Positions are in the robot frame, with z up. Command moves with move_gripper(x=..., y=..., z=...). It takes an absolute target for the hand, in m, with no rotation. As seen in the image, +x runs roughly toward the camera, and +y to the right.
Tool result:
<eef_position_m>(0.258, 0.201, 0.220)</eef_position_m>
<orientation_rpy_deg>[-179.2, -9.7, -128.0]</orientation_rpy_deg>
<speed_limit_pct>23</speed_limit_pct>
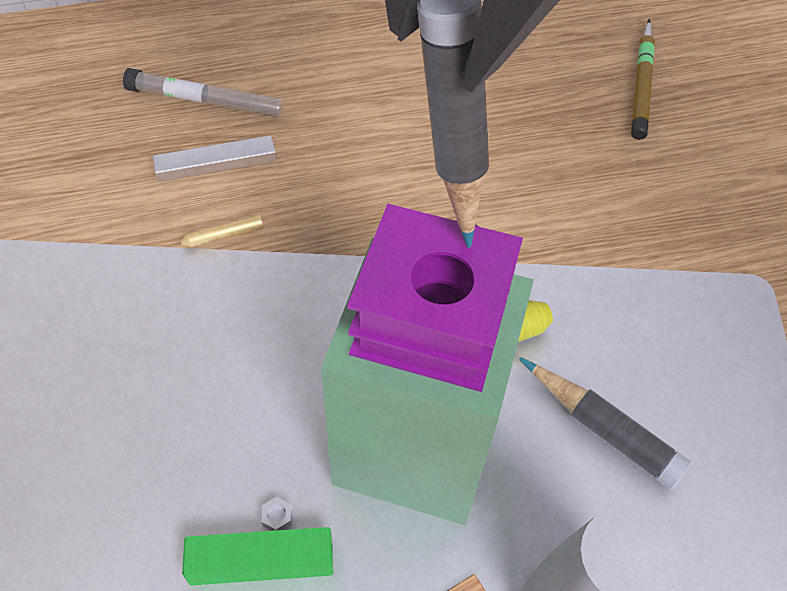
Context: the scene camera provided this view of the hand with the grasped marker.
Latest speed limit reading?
23%
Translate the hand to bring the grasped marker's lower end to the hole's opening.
move_gripper(x=0.271, y=0.192, z=0.220)
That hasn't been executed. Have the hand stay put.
move_gripper(x=0.258, y=0.201, z=0.220)
